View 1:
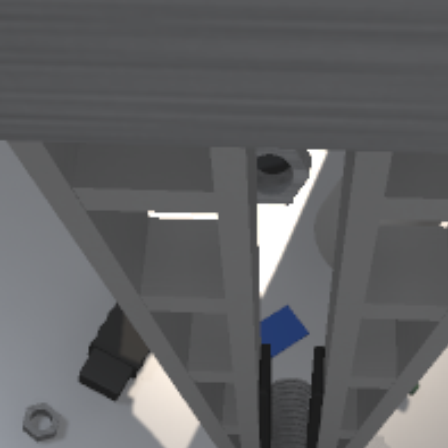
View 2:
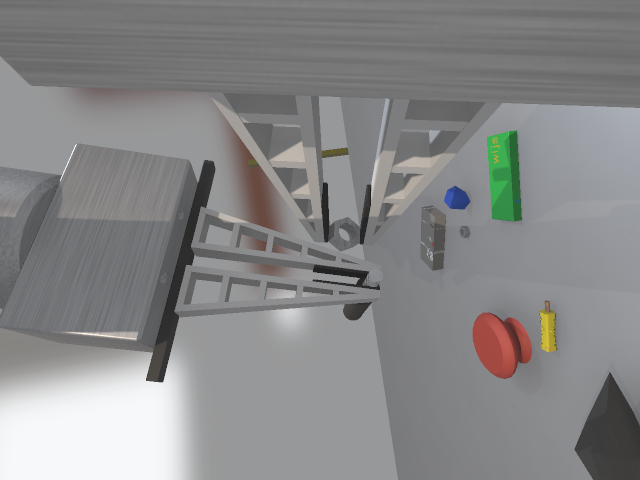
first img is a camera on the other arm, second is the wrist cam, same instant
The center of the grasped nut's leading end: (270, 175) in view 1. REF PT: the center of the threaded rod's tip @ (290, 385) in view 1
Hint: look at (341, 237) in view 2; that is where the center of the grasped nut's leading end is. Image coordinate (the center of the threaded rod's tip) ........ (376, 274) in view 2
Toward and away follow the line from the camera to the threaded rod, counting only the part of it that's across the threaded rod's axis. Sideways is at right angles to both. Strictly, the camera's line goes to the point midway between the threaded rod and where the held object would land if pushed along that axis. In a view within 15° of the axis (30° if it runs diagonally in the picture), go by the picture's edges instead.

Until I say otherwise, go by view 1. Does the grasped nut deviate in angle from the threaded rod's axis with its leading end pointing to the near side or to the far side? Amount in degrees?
Near side, 18.5°

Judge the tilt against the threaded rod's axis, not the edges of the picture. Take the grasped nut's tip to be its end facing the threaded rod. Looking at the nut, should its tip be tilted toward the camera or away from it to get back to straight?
away

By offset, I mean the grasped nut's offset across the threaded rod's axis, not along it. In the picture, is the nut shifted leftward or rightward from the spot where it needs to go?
It's shifted leftward.

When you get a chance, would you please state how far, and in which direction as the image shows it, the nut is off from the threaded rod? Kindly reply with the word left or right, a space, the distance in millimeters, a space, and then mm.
left 6 mm

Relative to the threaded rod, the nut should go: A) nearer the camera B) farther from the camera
B

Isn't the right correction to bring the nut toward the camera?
No
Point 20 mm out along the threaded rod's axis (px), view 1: (294, 296)
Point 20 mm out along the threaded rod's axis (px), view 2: (384, 262)
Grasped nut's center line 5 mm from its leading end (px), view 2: (345, 233)
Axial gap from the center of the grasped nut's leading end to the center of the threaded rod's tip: 32 mm
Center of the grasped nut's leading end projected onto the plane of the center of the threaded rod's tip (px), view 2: (334, 260)
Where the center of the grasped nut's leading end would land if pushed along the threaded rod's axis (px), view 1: (262, 328)
